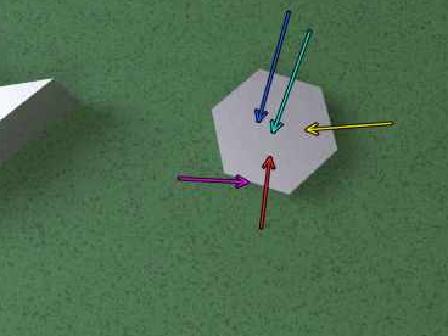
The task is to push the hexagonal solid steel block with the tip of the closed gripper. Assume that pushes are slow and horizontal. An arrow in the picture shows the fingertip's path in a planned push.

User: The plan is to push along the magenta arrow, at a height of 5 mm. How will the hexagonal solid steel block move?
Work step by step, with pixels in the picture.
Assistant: The push goes from (179, 178) to (247, 182).
In the picture, it goes mostly right.
The center of mass is at (272, 132).
The push's line passes below the center of mass.
Pushing right, below the center of mass, turns it counterclockwise.
Answer: It slides, and turns counterclockwise by about 20° (seen from above).
